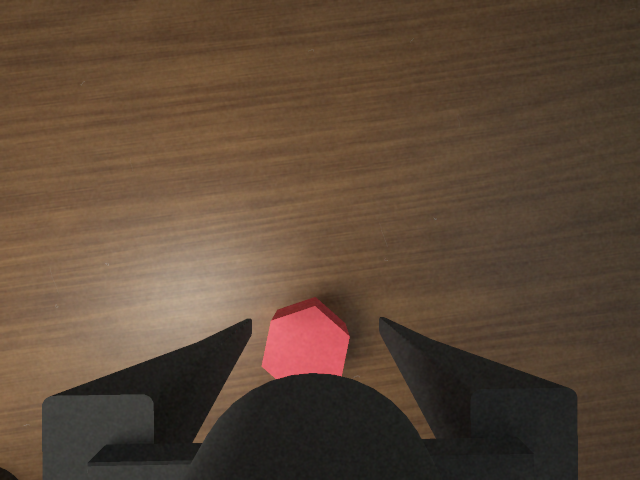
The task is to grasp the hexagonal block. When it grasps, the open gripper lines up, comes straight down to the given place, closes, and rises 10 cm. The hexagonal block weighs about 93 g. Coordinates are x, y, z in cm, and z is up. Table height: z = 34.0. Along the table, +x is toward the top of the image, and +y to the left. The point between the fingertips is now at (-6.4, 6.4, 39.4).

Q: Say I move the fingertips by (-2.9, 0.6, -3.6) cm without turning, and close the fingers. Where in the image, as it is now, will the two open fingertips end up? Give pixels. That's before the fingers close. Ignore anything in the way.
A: (257, 345) and (361, 343)

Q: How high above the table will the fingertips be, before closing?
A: 1.9 cm

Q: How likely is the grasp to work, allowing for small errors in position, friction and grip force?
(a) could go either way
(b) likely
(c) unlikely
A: b
